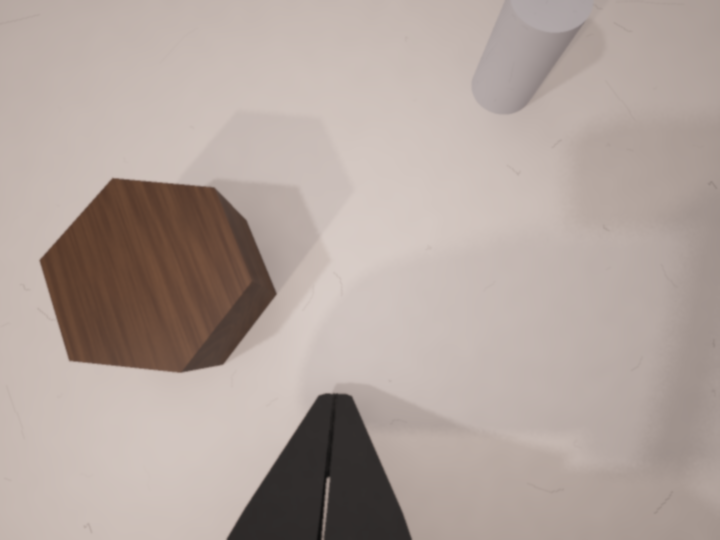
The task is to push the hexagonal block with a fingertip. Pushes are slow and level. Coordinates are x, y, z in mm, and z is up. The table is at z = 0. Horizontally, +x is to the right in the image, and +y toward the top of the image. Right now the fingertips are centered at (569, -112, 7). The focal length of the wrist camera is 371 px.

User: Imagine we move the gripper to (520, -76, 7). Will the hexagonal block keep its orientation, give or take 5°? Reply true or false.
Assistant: true

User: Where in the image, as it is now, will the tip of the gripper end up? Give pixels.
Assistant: (211, 300)

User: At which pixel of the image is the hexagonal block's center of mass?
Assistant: (172, 279)
